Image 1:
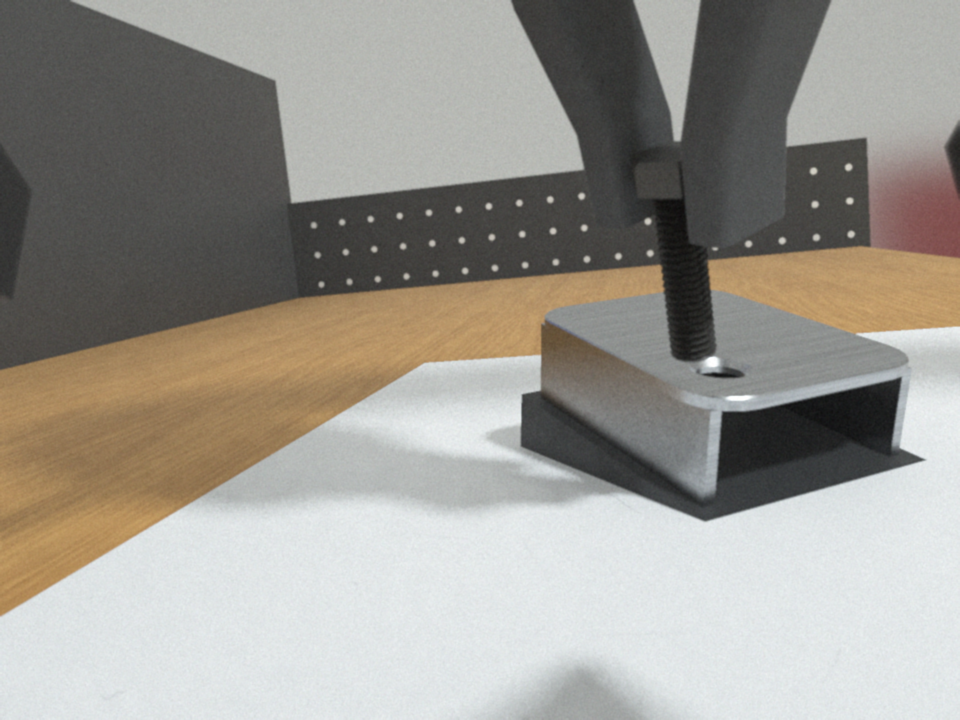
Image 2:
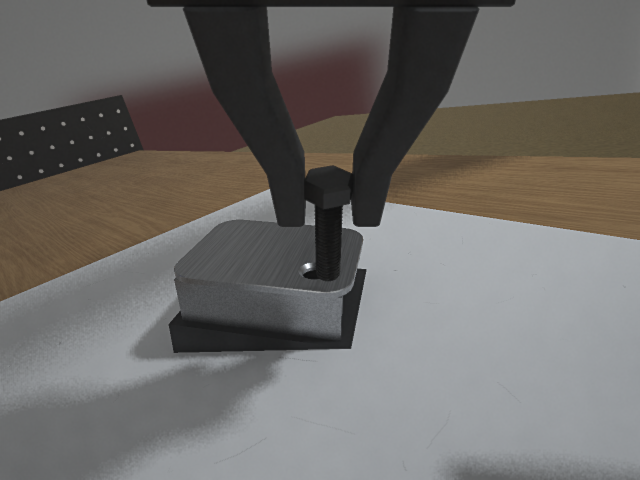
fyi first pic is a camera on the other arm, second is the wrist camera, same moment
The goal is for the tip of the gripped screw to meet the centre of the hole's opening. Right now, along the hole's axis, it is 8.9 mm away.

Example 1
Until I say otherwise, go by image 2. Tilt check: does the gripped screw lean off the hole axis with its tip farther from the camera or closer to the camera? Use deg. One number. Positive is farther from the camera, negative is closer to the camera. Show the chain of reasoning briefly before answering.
If it were straight, the gripped screw would be seen about 59° from end-on
It's seen about 45° from end-on
Its rear end leans 59 - 45 = 14° closer to the camera, so its tip points farther from the camera
Final answer: 14
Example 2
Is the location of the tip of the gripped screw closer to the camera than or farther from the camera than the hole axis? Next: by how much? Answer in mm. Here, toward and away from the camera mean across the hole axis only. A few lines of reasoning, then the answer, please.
Image 2: tip at [328, 273], hole at [314, 270]
Image 1: tip at [693, 352], hole at [720, 367]
Let g be the gap along the axis, d the offset away from image 2's camera, and s the offset to the right in image 2
s ≈ 5.6 mm
In image 2 it looks -1.2 mm out along the axis: 0.86 g + 0.51 d - 0.01 s = -1.2
In image 1 it looks -5.9 mm across the axis (right is positive): 0.61 d + 0.79 s = -5.9
Solving: g = 8.7 mm, d = -16.9 mm
Final answer: 16.9 mm closer
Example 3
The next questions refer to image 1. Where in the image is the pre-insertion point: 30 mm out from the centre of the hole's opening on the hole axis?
[730, 242]
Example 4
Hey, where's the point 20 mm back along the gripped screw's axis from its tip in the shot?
[684, 267]
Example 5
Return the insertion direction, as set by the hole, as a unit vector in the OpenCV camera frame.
[0.02, 0.95, 0.32]
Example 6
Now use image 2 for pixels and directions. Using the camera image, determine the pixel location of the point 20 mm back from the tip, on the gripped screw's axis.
[328, 234]
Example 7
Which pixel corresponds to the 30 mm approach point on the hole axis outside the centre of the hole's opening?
[314, 208]
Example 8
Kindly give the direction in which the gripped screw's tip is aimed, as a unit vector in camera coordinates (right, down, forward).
[0.00, 0.75, 0.66]
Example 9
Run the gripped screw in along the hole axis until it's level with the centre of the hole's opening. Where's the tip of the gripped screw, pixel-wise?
[327, 291]
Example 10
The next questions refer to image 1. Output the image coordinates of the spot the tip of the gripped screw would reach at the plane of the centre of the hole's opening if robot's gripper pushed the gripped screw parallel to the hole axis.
[691, 390]
